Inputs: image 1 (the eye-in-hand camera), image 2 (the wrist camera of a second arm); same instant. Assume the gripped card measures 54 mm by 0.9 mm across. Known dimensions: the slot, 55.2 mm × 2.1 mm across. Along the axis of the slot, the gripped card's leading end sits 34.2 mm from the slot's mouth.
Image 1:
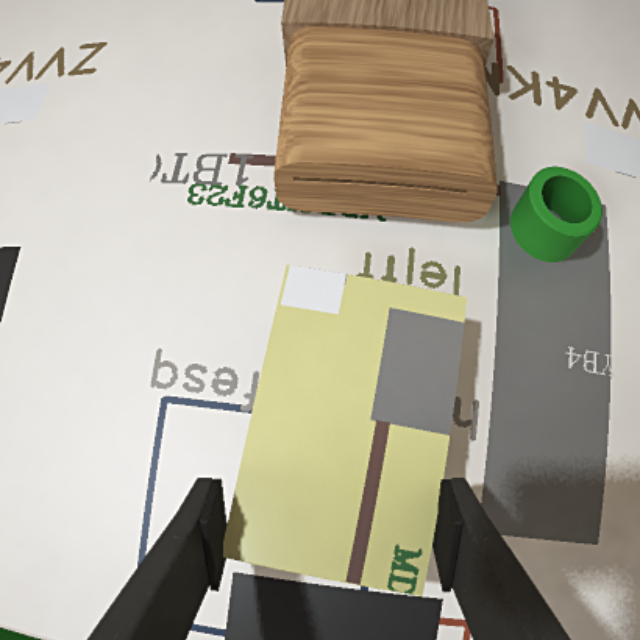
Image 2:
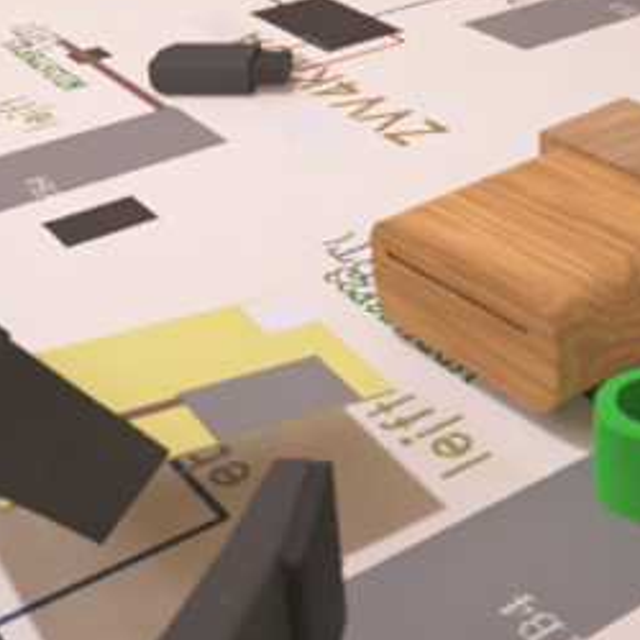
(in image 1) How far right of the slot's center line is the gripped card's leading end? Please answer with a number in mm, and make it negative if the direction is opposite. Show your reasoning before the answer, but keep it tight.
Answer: Tip at x=377, y=279, slot at x=381, y=183
Gap along the axis ≈ 34.2 mm
Pushed straight in, it lands at x=379, y=182
Its miss has a component of 1.7 px left
Scale that way ≈ 3.18 px/mm
Offset = 1.7 / 3.18 = 0.5 mm
Final answer: -0.5
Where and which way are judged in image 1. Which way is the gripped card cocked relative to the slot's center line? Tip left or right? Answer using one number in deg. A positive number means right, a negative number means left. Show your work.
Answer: Tip at x=377, y=279
50 mm back along its center line: x=347, y=444
If it were straight, that would be at x=369, y=449
The difference has a component of 21.8 px left
At about 3.68 px/mm, that's 21.8 / 3.68 = 5.9 mm
Its tail end leans asin(5.9 / 50) = 7° that way, so its tip points right
Final answer: +7
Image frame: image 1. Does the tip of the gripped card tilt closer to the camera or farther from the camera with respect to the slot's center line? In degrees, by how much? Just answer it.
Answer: 6° farther
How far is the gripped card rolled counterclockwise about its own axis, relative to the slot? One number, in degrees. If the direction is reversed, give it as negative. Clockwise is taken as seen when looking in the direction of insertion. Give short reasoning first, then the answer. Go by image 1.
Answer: Across its tip, its midline runs from x=291, y=265 to x=462, y=296
Matched to the slot, that would run from x=291, y=265 to x=462, y=296
So it's rolled about 0°
Final answer: 0
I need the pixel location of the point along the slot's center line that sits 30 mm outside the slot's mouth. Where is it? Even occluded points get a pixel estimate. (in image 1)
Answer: x=379, y=268
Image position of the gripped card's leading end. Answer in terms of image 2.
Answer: x=338, y=338
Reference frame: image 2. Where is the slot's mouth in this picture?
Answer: x=452, y=291
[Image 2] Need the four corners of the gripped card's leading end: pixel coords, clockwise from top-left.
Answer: x=289, y=293, x=394, y=385, x=393, y=389, x=289, y=296
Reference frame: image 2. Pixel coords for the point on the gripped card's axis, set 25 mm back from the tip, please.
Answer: x=239, y=365
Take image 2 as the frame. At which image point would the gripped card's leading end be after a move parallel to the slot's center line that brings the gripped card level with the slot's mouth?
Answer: x=450, y=286
